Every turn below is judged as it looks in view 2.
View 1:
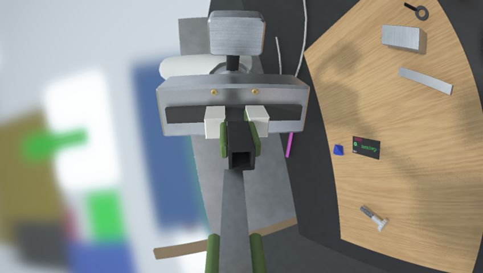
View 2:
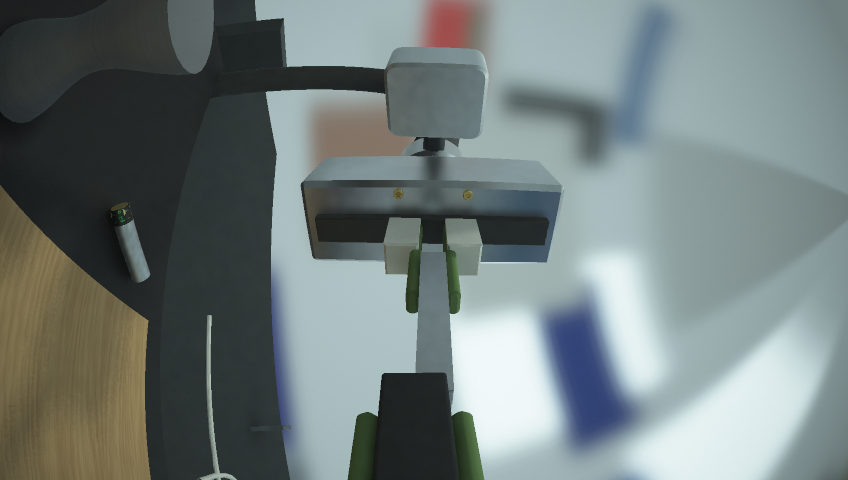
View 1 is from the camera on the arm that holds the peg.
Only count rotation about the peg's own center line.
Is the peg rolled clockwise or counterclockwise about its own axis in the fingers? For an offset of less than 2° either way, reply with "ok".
ok

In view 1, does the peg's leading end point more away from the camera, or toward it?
Away
